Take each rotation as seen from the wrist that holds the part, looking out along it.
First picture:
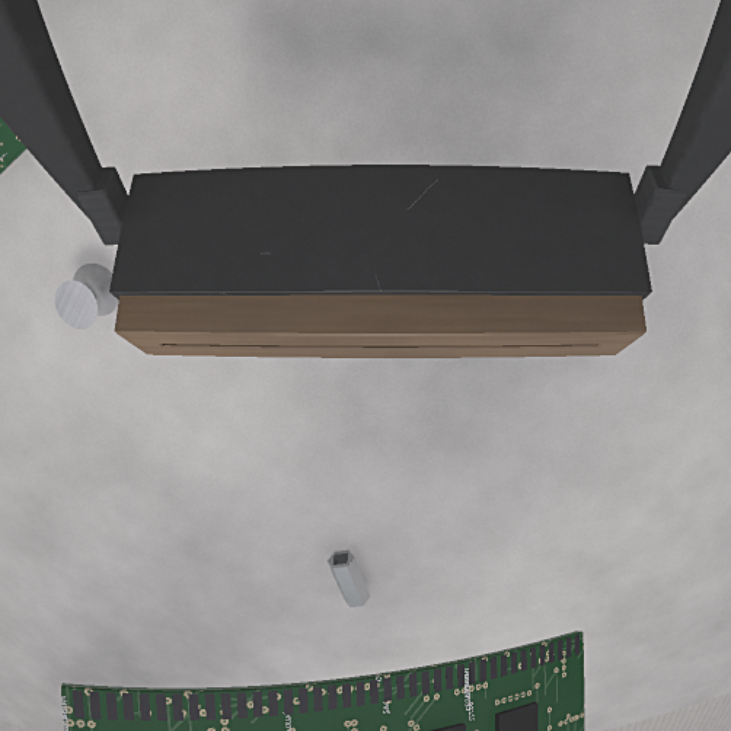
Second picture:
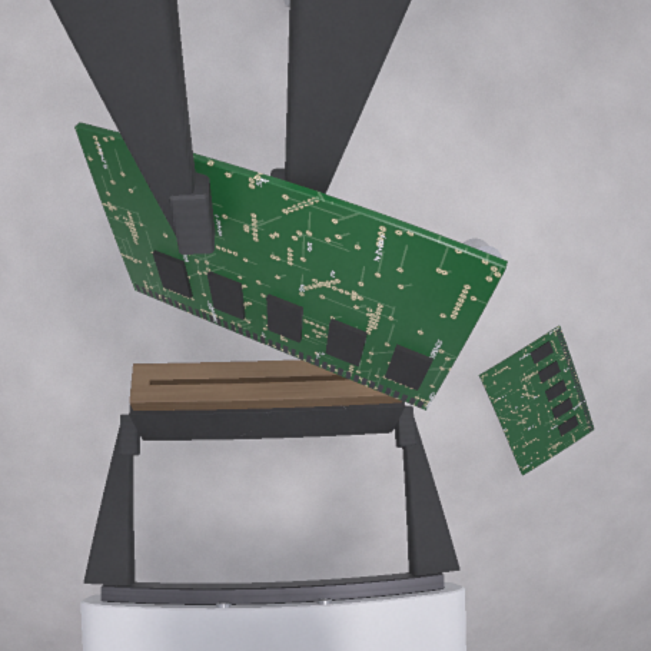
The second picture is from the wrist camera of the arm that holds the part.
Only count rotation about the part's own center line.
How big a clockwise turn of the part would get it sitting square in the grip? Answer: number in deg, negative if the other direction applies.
-28
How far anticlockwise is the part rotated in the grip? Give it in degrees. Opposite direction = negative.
-28
